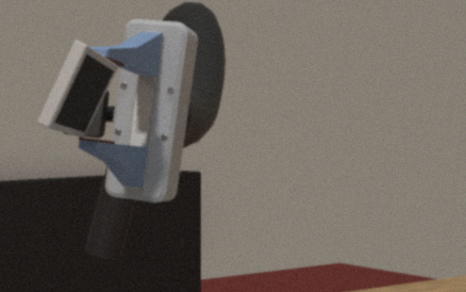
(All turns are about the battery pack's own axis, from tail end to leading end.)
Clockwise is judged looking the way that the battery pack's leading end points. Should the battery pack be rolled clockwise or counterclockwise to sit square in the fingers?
clockwise
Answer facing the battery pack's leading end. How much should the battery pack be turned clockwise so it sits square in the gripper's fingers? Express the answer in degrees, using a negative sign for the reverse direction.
-19
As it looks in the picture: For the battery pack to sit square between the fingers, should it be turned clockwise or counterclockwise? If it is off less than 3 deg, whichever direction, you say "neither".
counterclockwise
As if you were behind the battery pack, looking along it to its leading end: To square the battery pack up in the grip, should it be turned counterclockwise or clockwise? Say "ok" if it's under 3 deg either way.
clockwise
